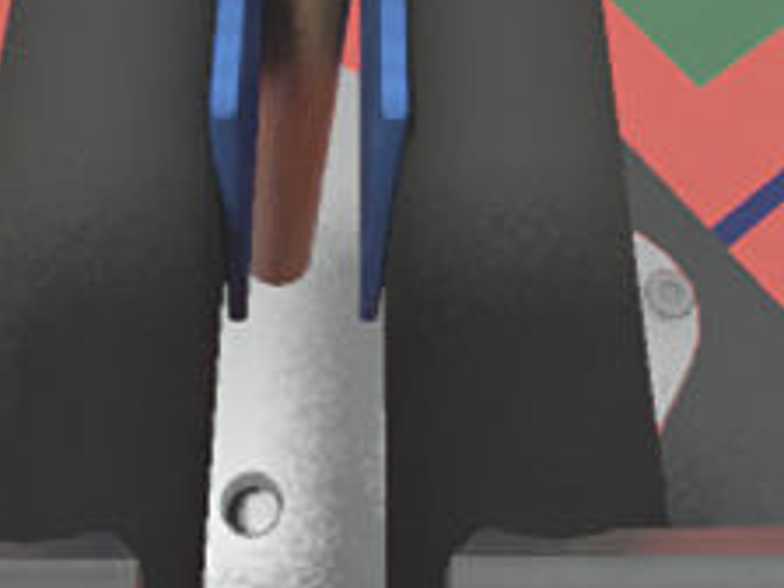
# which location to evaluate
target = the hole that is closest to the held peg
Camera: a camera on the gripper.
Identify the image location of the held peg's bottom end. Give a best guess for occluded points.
(277, 256)
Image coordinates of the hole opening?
(251, 503)
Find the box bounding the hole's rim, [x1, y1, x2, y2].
[223, 474, 278, 533]
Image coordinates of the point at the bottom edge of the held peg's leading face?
(275, 283)
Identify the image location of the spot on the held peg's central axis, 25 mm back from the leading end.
(303, 29)
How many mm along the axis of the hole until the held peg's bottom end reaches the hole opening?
Hard to tell when looking along the axis: probably 56 to 72 mm. A look from the side would settle it.
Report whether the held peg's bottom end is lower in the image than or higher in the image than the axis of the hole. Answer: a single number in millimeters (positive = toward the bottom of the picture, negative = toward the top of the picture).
0.2
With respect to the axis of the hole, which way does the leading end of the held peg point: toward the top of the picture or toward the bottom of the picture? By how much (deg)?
down, 5°
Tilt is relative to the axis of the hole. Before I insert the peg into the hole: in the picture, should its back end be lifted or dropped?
Dropped
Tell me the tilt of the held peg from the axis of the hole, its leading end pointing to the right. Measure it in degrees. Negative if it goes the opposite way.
-3
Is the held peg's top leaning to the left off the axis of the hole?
no
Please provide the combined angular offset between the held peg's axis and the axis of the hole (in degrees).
6°
